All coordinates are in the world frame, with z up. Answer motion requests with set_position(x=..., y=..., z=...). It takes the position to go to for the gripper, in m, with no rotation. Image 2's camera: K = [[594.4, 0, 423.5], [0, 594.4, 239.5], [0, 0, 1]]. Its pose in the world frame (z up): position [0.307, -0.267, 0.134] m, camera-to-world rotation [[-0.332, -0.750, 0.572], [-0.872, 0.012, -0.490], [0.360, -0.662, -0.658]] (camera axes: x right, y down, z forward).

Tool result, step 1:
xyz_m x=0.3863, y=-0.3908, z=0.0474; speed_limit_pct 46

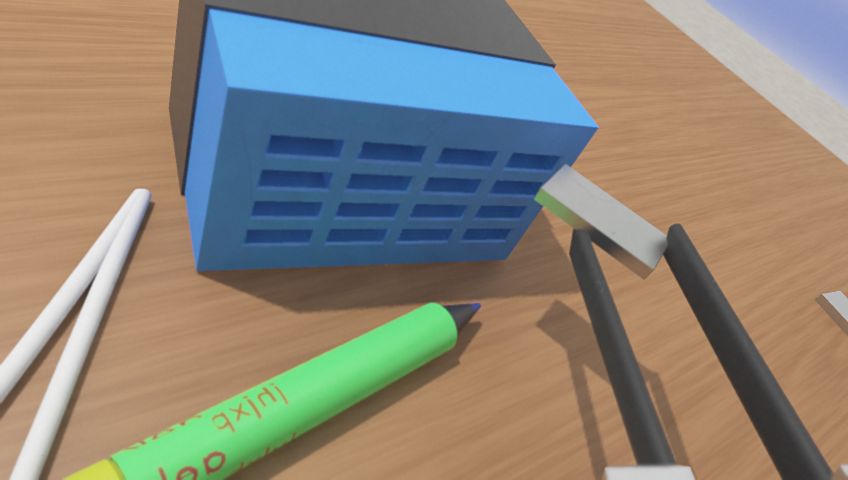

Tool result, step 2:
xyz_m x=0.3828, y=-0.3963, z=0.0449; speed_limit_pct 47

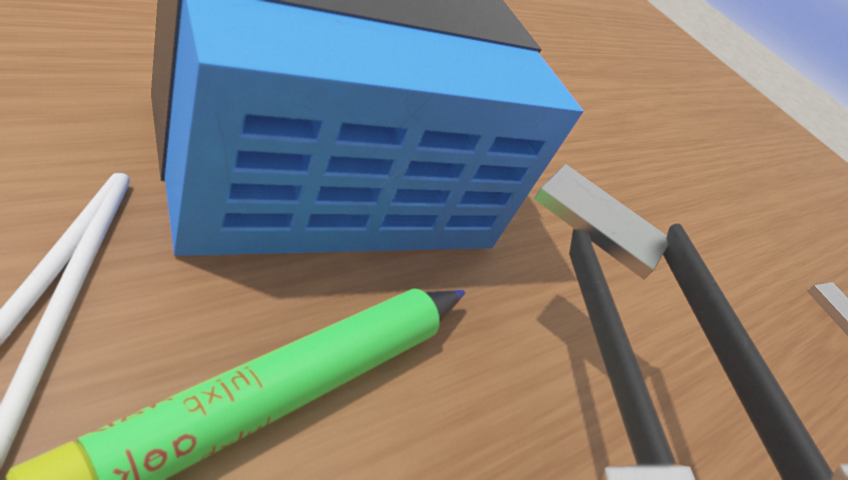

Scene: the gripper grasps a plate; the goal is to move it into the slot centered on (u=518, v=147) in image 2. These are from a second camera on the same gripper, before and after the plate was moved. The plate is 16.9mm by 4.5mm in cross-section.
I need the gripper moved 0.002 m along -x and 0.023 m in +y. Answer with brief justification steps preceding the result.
Now at x=0.3828, y=-0.3963, z=0.0449
Move by x=-0.0020, y=0.0230, z=0.0000
x: 0.3828 - 0.0020 = 0.3808
y: -0.3963 + 0.0230 = -0.3733
z: 0.0449 + 0.0000 = 0.0449
Answer: set_position(x=0.3808, y=-0.3733, z=0.0449)
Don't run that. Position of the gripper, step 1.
x=0.3863, y=-0.3908, z=0.0474
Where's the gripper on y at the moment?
-0.3963 m
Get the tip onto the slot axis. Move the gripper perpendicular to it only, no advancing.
set_position(x=0.3828, y=-0.3924, z=0.0448)
